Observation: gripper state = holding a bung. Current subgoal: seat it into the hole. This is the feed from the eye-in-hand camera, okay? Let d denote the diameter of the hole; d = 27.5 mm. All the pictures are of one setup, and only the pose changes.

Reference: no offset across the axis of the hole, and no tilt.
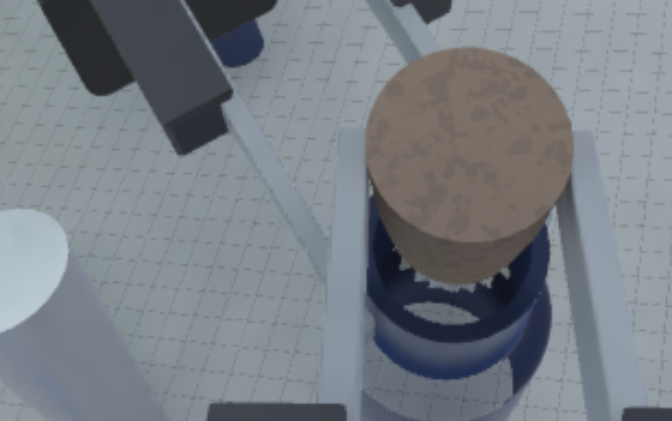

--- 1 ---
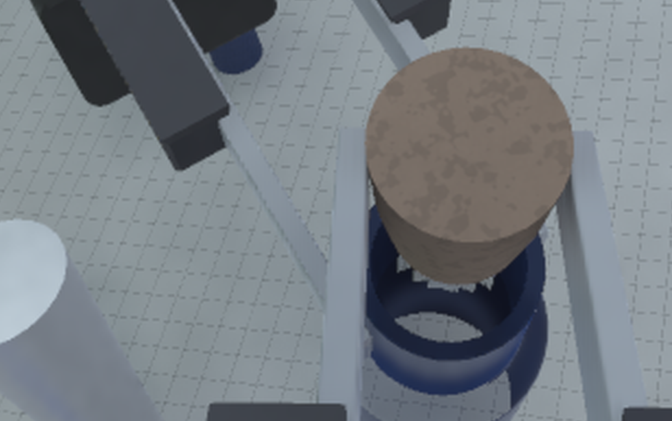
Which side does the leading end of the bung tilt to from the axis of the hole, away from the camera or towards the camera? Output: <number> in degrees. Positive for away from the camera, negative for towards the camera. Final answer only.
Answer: 0
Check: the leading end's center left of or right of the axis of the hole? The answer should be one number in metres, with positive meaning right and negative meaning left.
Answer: 0.0002
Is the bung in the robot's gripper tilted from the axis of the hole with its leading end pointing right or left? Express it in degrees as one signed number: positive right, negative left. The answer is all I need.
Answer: 0
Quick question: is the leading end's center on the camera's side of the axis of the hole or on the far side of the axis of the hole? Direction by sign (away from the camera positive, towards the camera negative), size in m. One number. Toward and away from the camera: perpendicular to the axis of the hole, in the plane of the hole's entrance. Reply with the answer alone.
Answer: 0.0027
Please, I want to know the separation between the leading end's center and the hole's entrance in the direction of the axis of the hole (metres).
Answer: 0.0176

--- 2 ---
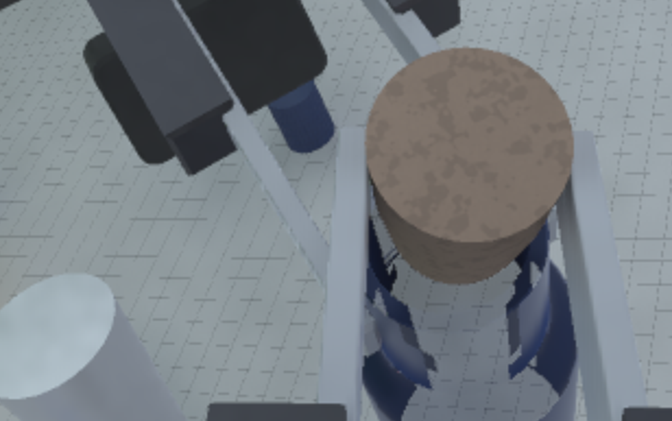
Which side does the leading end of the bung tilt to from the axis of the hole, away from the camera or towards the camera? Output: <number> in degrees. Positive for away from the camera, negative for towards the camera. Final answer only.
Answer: 8
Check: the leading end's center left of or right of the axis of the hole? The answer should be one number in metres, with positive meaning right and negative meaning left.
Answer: 0.0021
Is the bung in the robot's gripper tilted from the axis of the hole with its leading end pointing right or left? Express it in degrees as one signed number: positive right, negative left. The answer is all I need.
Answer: -5
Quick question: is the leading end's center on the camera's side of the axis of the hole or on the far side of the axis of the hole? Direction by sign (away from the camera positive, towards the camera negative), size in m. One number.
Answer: -0.0007
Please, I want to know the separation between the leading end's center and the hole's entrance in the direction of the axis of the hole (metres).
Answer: 0.0079

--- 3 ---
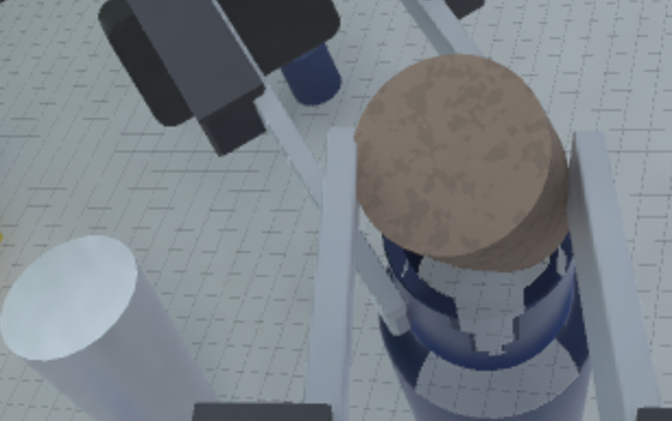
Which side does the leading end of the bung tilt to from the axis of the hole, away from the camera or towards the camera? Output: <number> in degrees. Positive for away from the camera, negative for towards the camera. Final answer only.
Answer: 8
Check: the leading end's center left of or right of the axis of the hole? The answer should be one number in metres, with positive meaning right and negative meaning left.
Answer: 0.0048
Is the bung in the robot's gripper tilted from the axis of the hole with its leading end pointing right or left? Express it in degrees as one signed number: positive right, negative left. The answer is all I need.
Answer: 13
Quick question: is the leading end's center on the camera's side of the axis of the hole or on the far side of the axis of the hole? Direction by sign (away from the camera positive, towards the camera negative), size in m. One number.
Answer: -0.0019
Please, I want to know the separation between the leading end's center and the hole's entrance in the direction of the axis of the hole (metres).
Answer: 0.0134

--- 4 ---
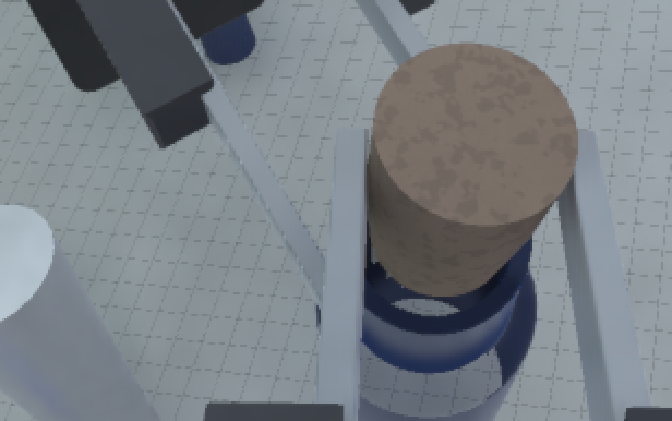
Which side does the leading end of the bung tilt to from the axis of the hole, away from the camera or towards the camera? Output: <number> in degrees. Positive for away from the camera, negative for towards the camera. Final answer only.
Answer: -8
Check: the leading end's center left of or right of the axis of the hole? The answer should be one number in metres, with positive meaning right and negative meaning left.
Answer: 0.0007
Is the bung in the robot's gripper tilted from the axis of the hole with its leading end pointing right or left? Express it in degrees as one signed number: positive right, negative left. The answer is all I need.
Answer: -6
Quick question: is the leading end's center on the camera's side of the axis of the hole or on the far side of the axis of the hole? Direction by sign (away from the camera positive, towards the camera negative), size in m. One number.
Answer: -0.0033
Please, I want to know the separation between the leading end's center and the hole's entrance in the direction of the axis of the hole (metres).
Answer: 0.0138

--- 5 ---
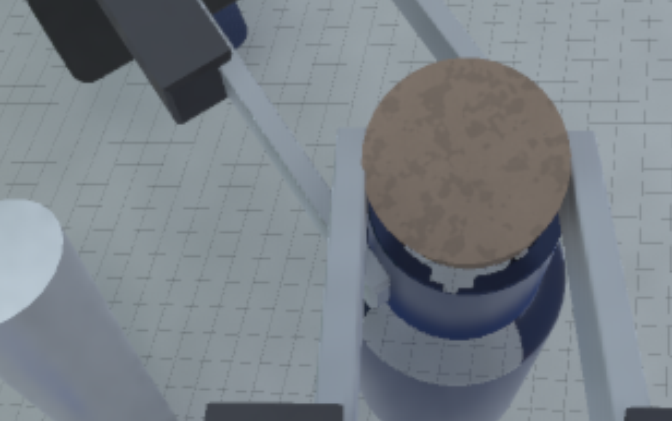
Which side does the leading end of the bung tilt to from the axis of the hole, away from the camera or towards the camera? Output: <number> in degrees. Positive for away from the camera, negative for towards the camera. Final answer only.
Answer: 11
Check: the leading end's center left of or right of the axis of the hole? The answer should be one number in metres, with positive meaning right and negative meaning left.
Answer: 0.0006
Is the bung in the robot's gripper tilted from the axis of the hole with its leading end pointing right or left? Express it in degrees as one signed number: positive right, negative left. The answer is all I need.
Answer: 3
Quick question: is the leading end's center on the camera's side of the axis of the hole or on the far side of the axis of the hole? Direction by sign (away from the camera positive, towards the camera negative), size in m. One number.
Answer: -0.0022
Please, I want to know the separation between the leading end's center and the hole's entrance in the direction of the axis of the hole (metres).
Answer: 0.0072

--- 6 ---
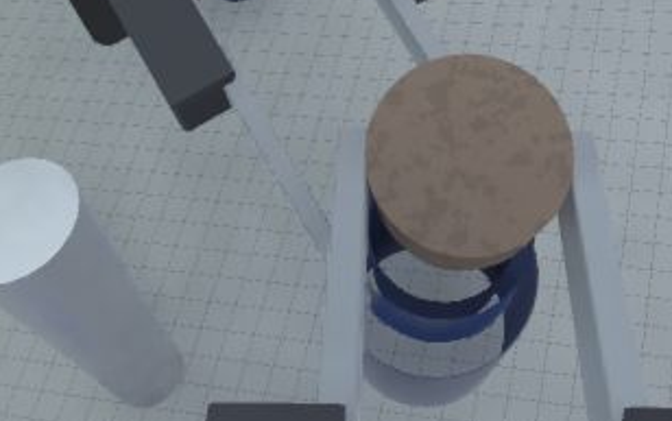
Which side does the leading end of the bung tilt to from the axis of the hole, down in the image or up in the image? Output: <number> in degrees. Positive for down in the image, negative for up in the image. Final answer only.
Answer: -2
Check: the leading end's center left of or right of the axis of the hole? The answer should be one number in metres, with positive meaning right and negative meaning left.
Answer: 0.0012
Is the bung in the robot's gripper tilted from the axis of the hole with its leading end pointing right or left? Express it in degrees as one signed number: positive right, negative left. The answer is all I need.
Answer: 0
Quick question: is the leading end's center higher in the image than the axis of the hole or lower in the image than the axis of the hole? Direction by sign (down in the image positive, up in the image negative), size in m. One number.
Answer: 0.0019
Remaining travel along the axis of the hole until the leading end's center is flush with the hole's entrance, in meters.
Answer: Hard to tell from nearly end-on: about 0.0240 to 0.0470 m. A side view would help.

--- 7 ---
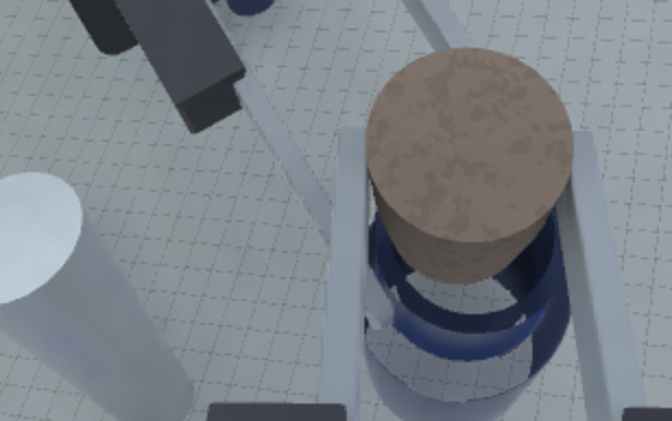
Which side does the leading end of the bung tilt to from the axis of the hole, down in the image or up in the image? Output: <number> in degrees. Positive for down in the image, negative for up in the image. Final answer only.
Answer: 4
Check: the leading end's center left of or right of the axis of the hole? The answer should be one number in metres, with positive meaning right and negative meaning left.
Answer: -0.0031
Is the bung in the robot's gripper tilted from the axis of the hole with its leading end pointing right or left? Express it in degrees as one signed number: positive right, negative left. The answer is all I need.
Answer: -1
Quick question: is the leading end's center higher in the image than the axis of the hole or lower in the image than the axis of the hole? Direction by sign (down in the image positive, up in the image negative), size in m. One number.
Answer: -0.0002
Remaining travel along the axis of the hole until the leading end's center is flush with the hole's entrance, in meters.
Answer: Hard to tell from nearly end-on: about 0.0060 to 0.0270 m. A side view would help.
